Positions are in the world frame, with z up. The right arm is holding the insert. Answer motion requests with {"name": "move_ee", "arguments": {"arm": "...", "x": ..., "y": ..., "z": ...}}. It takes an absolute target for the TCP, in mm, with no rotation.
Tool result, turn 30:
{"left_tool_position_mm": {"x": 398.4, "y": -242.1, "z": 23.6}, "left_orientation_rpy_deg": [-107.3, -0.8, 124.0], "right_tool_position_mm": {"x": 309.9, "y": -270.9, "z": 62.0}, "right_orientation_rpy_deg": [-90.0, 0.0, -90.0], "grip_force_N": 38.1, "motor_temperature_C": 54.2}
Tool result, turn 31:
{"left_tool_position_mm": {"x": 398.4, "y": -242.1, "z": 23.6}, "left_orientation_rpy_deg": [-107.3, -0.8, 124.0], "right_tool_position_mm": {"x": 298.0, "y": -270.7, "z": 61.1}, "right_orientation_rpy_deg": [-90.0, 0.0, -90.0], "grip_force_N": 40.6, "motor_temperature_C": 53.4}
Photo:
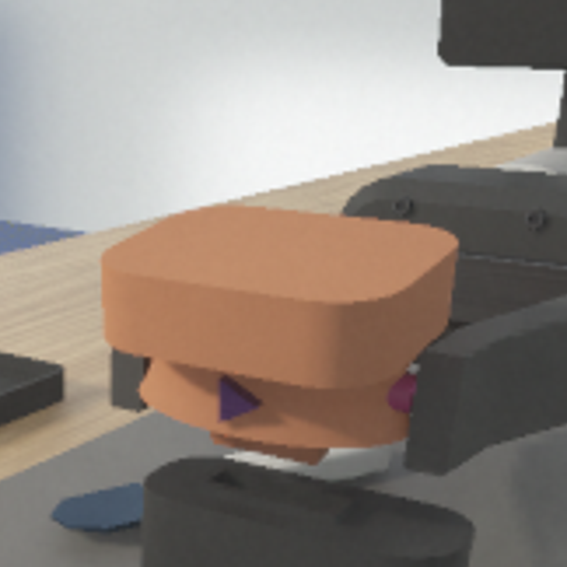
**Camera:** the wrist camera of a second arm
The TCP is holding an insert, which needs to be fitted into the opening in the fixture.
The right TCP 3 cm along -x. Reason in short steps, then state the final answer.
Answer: Now at {"x": 298.0, "y": -270.7, "z": 61.1}
Move by {"x": -30.0, "y": 0.0, "z": 0.0}
x: 298.0 - 30.0 = 268.0
y: -270.7 + 0.0 = -270.7
z: 61.1 + 0.0 = 61.1
Answer: {"name": "move_ee", "arguments": {"arm": "right", "x": 268.0, "y": -270.7, "z": 61.1}}
